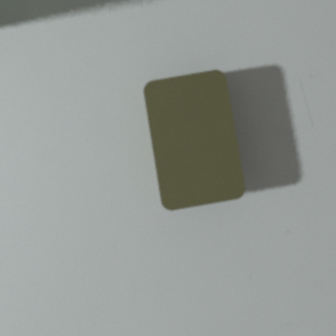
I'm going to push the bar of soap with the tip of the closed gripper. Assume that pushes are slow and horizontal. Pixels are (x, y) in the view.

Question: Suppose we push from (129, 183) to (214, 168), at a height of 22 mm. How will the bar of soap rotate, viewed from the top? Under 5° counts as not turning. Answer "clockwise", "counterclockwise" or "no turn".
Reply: counterclockwise
